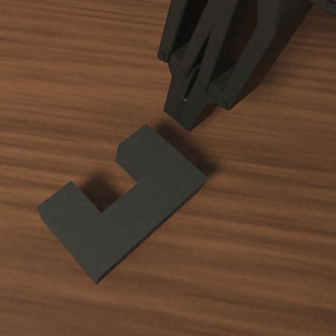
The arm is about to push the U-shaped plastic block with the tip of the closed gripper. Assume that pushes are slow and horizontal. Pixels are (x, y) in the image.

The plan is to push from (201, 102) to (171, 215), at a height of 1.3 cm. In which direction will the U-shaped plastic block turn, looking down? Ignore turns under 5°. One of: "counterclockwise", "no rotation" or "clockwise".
clockwise
